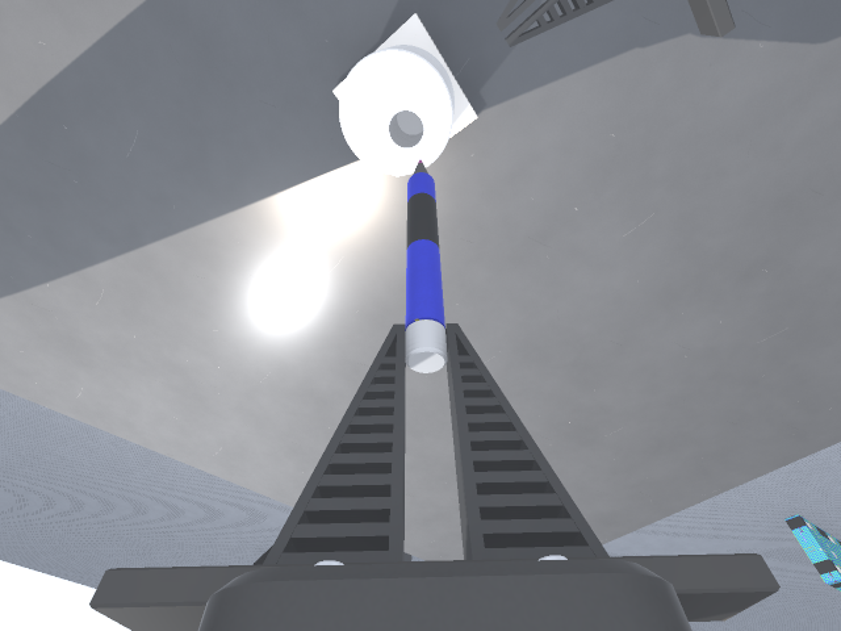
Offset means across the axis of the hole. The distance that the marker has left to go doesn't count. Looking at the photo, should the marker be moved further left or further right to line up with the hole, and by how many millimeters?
Further left, 9 mm

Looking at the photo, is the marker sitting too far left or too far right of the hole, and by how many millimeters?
Too far right, 9 mm

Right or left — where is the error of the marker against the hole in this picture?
Right

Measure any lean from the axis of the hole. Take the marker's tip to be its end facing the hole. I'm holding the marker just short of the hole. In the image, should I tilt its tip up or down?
Down

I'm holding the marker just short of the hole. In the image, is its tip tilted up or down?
Up

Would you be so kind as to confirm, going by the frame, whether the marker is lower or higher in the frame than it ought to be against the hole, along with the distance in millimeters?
Lower, 11 mm

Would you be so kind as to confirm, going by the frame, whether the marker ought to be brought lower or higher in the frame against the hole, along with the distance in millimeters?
Higher, 11 mm

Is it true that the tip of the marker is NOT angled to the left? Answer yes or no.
no
